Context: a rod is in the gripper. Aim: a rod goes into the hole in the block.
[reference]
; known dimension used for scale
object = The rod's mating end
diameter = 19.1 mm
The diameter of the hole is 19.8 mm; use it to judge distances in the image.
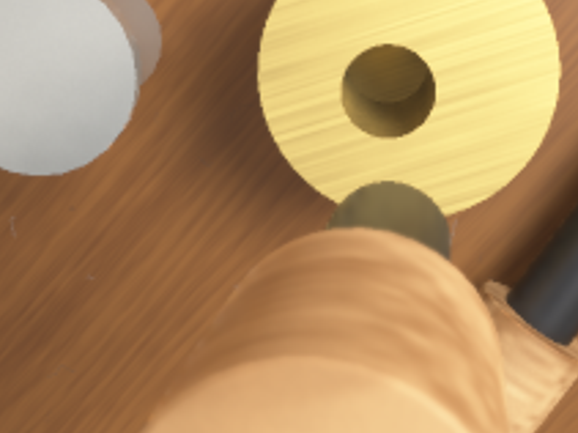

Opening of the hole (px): [388, 91]
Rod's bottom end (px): [388, 242]
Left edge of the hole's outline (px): [340, 91]
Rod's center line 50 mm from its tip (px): [361, 347]
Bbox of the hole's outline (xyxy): [340, 44, 435, 138]
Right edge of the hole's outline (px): [436, 92]
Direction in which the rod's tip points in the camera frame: [0.11, -0.15, 0.98]

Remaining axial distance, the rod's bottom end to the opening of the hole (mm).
Can't tell exactly when looking along the axis: roughly 50 to 76 mm. A look from the side would help.
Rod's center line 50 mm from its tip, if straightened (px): [389, 367]
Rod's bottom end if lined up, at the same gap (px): [389, 165]
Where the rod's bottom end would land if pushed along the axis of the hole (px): [387, 149]

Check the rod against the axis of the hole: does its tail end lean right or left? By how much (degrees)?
Left, 4°

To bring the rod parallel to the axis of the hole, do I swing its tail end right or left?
Right

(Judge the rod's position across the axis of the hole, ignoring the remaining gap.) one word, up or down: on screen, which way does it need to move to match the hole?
up

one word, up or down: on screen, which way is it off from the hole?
down

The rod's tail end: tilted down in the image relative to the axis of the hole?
No

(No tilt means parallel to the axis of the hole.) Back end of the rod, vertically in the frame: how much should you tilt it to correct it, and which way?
3°, down
